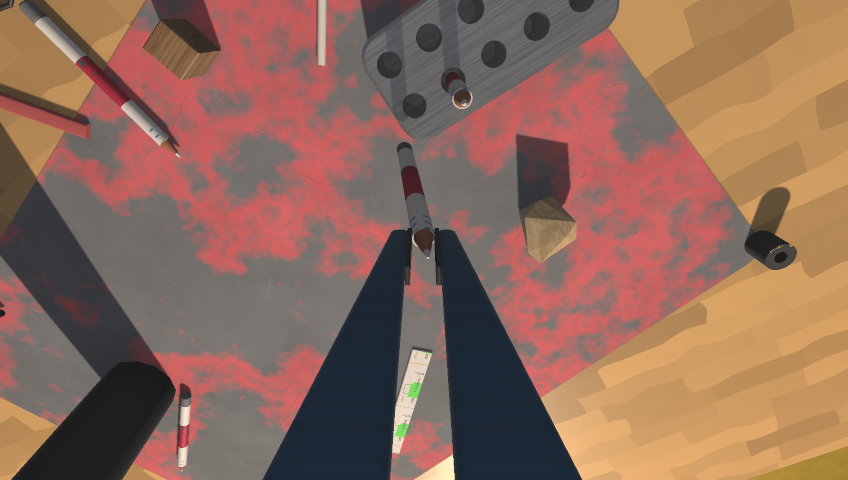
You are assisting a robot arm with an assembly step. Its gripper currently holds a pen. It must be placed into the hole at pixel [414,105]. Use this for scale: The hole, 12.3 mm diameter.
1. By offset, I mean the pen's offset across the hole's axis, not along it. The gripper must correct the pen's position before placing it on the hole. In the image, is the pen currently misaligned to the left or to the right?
To the left

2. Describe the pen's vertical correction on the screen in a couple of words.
Move it up

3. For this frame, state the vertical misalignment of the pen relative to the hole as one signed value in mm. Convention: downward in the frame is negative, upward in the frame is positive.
-19 mm

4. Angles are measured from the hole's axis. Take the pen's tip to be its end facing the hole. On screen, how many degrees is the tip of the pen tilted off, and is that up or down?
3°, up

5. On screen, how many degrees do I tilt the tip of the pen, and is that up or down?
3°, down

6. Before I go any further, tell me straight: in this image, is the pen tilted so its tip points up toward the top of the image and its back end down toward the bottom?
Yes

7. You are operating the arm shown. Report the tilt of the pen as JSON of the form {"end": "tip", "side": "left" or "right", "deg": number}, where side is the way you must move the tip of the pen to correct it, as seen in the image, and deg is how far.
{"end": "tip", "side": "right", "deg": 6}

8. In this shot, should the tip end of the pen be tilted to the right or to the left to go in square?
It should be tilted to the right.
